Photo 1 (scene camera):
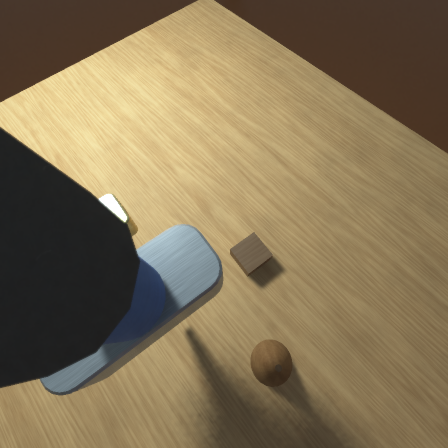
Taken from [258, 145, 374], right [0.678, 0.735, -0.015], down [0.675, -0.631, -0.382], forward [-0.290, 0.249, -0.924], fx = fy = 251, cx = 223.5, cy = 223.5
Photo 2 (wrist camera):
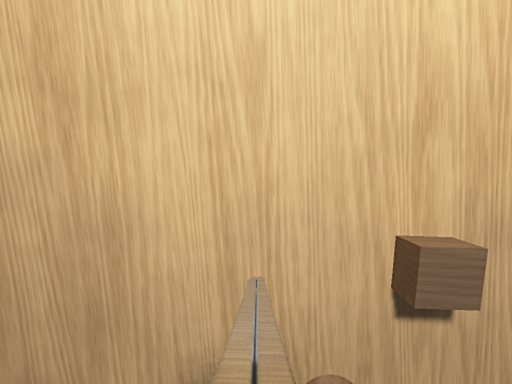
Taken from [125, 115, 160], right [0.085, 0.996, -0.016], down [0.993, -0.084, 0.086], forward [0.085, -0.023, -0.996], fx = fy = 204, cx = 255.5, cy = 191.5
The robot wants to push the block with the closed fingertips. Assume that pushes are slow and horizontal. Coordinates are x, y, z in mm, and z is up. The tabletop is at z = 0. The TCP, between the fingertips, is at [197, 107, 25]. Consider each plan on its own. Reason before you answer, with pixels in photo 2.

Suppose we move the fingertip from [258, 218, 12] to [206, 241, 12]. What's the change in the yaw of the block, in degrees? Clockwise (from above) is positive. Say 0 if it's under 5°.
Center of mass: [434, 270]
Path: [407, 334] to [436, 267]
Looking along the push, its line passes 1 mm right of the center of mass.
That leaves almost no lever to turn it.
Answer: 0

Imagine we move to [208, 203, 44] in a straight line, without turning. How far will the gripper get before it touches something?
Path of the gripper's tip: [256, 279] to [418, 301]
Height above the table: 25 mm to 44 mm
Nothing is in the way.
Answer: All the way

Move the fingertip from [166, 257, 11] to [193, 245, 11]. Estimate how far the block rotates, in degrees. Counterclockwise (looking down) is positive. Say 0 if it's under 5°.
Center of mass: [434, 270]
Path: [458, 212] to [441, 250]
The line of the push goes through the center of mass.
That leaves almost no lever to turn it.
Answer: 0

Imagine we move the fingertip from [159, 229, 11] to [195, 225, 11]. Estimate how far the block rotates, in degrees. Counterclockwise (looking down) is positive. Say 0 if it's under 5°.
Center of mass: [434, 270]
Path: [419, 207] to [414, 255]
Looking along the push, its line passes 15 mm right of the center of mass.
Pushing on the right turns it counterclockwise.
Answer: 13

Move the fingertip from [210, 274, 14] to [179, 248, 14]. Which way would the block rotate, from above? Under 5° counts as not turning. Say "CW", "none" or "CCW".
Center of mass: [434, 270]
Path: [486, 272] to [449, 232]
Looking along the push, its line passes 25 mm right of the center of mass.
Pushing on the right turns it counterclockwise.
Answer: CCW

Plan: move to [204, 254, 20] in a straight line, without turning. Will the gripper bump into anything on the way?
Path of the gripper's tip: [256, 279] to [466, 269]
Height above the table: 25 mm to 20 mm
After 105 mm, a finger hits the block at [418, 276].
Answer: Yes

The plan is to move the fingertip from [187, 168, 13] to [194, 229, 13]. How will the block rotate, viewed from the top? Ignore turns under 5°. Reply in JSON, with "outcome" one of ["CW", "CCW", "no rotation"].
Center of mass: [434, 270]
Path: [338, 251] to [422, 254]
Looking along the push, its line passes 11 mm left of the center of mass.
Pushing on the left turns it clockwise.
Answer: {"outcome": "CW"}

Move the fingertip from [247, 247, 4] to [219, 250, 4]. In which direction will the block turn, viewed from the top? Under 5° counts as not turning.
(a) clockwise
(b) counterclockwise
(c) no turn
Center of mass: [434, 270]
Path: [436, 312] to [440, 279]
Looking along the push, its line passes 13 mm right of the center of mass.
Pushing on the right turns it counterclockwise.
Answer: b
